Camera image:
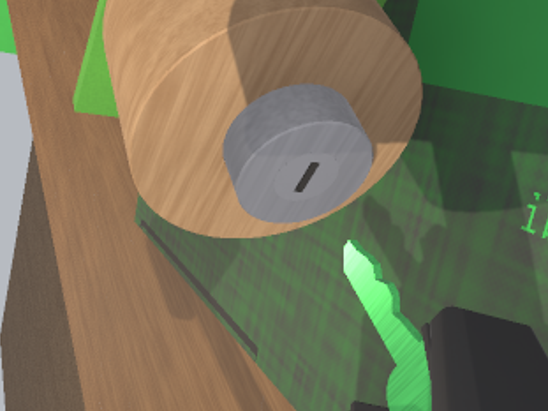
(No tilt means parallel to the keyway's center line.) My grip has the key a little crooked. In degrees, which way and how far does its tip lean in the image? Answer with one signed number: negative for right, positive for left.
5°
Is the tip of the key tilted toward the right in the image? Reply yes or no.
no
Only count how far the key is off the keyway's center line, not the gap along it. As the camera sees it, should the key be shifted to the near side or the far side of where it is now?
the near side
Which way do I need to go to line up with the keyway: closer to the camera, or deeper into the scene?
Closer to the camera.
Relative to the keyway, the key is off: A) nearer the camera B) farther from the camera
B
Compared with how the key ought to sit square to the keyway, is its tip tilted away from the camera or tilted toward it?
Toward it
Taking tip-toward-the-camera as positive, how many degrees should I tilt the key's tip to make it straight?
-5 degrees
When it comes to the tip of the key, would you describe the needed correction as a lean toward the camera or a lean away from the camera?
Away
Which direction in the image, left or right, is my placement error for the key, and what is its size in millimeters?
Right, 2.3 mm
